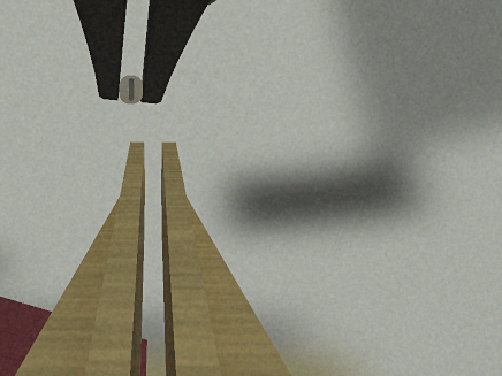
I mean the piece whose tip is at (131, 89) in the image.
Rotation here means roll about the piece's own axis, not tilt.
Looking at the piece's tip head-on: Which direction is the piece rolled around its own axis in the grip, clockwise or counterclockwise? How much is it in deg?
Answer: Counterclockwise, 5 degrees
